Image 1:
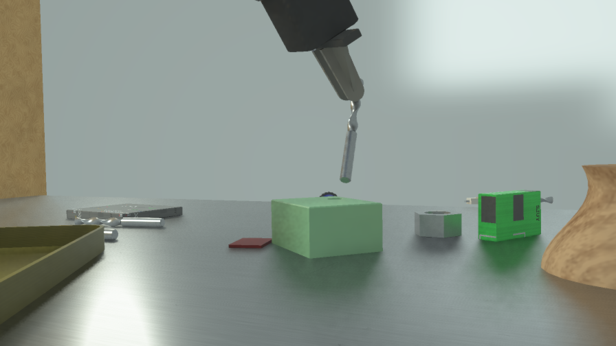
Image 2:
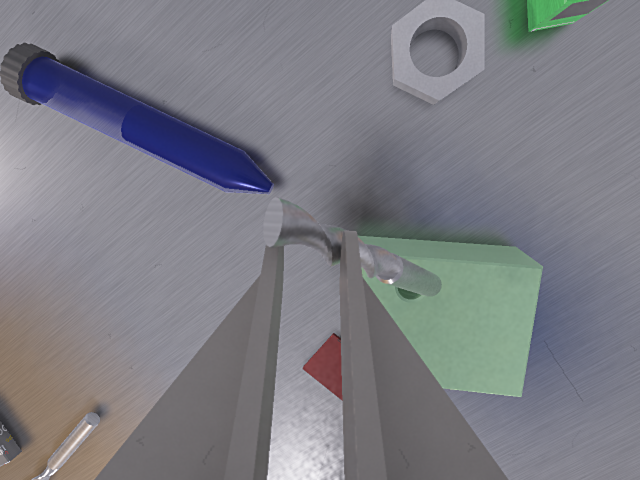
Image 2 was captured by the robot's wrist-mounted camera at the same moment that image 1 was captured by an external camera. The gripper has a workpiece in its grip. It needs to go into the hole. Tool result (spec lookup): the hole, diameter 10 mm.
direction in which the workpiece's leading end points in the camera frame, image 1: [-0.15, 0.87, -0.47]
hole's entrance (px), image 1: [335, 198]
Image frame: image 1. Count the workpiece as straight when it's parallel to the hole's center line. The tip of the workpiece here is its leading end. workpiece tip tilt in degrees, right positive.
-8
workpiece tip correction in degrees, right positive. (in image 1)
8
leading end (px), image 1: [345, 180]
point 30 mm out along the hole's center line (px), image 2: [418, 319]
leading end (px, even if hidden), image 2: [430, 284]
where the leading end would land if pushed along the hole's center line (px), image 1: [345, 198]
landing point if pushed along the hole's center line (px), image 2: [426, 274]
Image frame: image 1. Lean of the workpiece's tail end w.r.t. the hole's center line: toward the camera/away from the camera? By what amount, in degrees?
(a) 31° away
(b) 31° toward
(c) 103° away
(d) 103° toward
a
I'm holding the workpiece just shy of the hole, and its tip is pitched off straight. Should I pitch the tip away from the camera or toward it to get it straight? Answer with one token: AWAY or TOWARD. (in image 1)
AWAY
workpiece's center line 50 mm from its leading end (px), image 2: [374, 262]
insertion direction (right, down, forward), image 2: [0.13, -0.21, 0.97]
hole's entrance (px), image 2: [411, 287]
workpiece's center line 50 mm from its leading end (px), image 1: [353, 123]
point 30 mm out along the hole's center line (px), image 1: [334, 157]
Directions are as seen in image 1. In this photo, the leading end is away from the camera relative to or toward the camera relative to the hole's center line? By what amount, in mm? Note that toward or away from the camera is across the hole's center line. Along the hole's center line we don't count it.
toward, 1.8 mm
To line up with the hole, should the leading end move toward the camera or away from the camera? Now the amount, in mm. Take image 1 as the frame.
away, 1.8 mm
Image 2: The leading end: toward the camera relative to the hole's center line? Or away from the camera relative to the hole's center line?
toward
